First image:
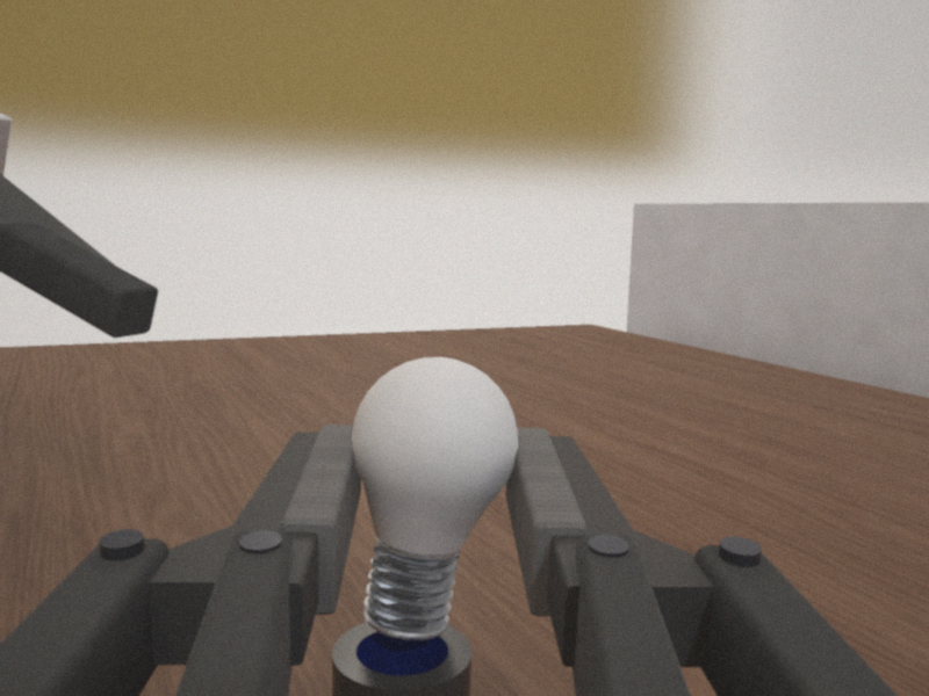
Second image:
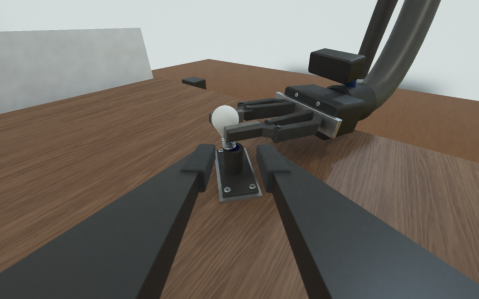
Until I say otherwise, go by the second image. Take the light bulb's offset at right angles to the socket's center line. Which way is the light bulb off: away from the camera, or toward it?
toward
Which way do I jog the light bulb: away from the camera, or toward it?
away
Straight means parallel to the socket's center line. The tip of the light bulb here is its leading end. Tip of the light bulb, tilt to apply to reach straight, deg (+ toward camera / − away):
-6°
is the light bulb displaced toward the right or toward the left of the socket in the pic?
toward the left
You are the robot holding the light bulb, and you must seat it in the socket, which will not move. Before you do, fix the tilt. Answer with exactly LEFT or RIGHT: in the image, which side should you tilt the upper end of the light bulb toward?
RIGHT
